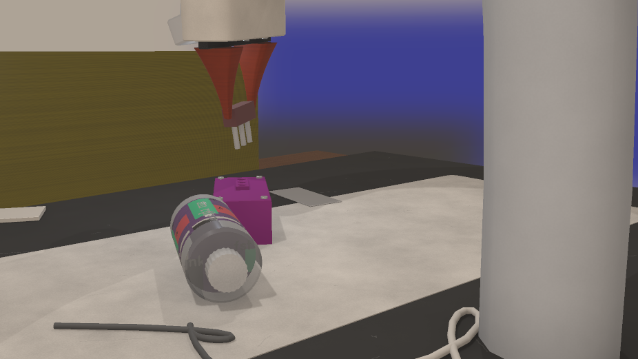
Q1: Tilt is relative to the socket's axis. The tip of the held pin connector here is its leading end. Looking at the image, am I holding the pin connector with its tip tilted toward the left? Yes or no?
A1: No
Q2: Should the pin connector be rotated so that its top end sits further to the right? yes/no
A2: yes
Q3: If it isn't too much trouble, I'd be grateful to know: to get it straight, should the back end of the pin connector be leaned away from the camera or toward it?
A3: Away
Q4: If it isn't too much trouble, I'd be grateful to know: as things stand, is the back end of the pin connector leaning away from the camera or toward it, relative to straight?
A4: Toward
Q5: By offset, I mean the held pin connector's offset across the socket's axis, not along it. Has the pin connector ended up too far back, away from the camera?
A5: Yes
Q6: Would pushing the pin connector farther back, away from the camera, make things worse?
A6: Yes
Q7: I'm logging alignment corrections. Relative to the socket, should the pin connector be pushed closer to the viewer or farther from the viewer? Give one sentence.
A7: It should be pushed closer to the viewer.
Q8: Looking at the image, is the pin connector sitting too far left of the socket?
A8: No
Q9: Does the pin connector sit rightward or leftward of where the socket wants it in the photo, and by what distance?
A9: Rightward, 2.2 mm
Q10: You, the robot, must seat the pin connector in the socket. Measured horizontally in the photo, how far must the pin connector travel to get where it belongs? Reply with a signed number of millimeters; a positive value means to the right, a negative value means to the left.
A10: -2.2 mm
